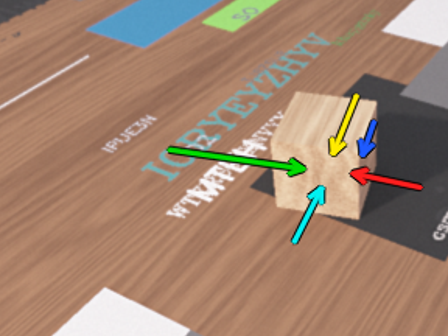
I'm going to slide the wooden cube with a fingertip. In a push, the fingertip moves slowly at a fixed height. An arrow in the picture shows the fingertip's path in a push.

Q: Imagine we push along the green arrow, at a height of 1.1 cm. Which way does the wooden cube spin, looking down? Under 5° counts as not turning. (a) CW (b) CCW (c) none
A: b
